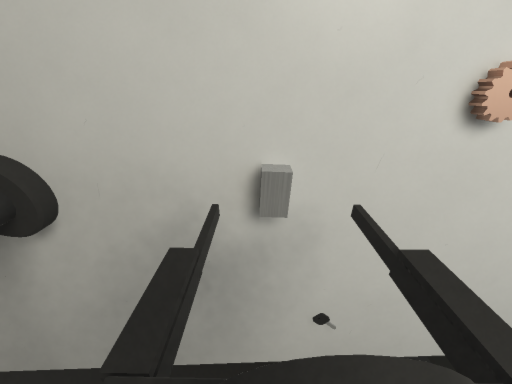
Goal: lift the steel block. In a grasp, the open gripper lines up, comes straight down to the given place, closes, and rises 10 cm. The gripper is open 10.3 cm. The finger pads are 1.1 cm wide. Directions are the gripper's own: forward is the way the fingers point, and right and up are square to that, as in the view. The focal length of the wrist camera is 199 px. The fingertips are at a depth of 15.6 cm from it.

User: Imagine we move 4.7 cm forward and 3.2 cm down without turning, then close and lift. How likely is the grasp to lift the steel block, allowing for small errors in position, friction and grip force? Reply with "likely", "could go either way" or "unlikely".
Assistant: could go either way

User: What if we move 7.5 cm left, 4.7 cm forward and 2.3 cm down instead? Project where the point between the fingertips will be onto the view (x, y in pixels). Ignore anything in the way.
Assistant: (207, 204)
